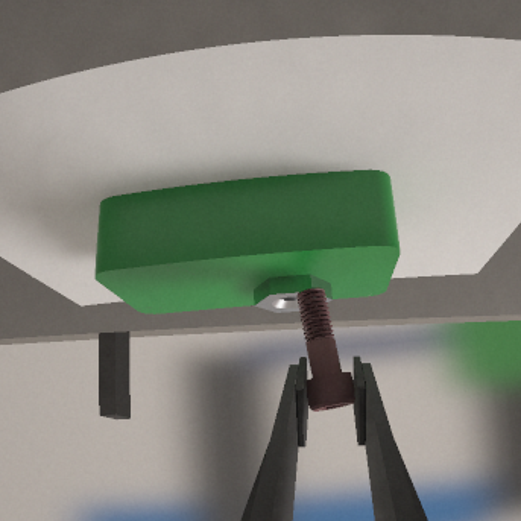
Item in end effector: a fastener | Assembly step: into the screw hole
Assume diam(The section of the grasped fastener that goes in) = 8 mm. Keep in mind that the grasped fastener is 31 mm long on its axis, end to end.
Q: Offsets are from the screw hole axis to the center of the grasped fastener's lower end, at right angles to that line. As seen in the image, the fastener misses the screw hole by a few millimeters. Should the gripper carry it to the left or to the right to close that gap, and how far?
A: To the left, 5.0 mm
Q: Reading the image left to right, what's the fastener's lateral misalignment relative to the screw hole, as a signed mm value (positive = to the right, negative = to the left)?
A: +5.0 mm
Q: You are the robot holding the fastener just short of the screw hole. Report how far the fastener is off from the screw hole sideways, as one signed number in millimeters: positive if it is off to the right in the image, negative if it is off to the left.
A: +5.0 mm
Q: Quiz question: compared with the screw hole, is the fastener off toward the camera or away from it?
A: Toward it
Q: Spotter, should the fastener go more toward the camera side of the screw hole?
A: No
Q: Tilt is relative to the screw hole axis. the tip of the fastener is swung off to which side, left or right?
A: left
